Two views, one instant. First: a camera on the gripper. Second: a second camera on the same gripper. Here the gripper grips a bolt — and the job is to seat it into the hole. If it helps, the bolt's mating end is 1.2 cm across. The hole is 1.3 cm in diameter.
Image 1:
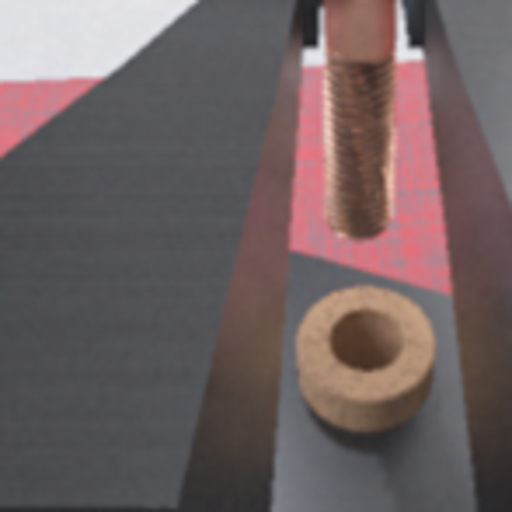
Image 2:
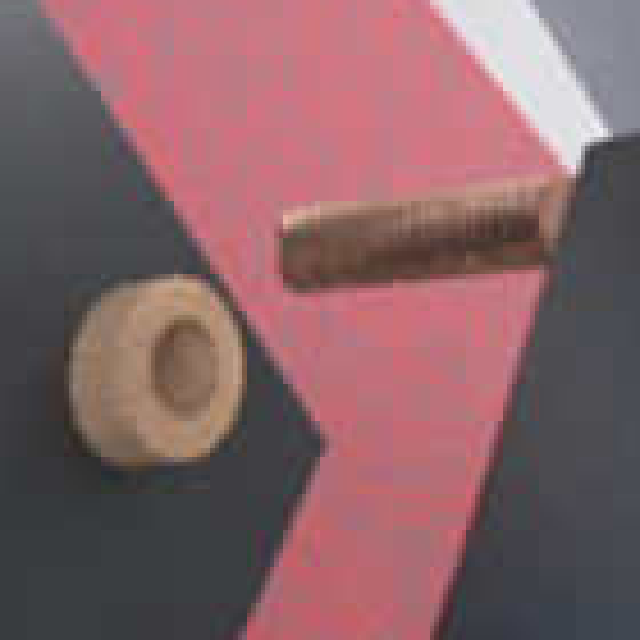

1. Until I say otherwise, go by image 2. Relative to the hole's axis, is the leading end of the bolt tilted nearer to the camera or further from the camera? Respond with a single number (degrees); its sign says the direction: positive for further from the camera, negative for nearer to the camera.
2

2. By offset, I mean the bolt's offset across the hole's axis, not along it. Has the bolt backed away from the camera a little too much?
Yes

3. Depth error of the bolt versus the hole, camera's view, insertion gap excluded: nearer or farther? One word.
farther
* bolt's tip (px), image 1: (358, 218)
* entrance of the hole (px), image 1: (366, 338)
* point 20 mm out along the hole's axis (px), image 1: (367, 248)
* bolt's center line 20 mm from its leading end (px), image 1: (359, 129)
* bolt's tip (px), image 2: (297, 251)
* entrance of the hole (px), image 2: (186, 367)
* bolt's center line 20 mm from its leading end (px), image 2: (432, 236)
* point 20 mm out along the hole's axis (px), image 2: (324, 344)
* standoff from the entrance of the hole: 13.9 mm
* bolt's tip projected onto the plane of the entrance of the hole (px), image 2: (207, 267)
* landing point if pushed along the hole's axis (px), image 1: (358, 276)
